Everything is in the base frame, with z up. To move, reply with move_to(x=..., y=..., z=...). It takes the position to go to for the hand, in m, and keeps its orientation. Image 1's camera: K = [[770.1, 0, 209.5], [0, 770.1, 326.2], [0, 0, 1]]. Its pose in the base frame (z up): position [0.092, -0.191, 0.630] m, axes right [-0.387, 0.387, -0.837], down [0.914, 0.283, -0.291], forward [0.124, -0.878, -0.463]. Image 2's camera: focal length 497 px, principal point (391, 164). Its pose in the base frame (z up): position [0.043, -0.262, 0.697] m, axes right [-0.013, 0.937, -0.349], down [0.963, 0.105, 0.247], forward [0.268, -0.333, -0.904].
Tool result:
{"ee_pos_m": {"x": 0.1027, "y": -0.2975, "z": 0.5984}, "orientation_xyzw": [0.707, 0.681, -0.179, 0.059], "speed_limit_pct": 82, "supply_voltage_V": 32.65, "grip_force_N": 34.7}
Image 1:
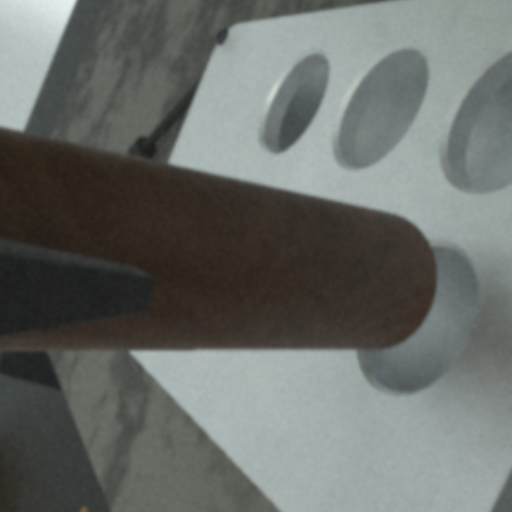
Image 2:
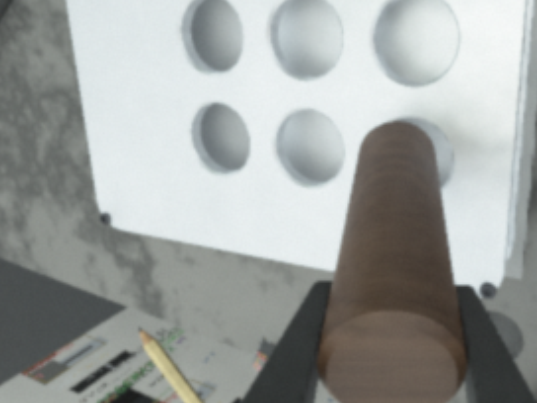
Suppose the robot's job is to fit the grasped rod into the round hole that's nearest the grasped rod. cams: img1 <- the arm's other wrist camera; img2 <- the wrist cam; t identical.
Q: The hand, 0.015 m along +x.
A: move_to(x=0.1177, y=-0.2975, z=0.5984)
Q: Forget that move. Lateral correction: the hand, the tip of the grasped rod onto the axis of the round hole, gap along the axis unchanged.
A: move_to(x=0.1068, y=-0.2953, z=0.5984)
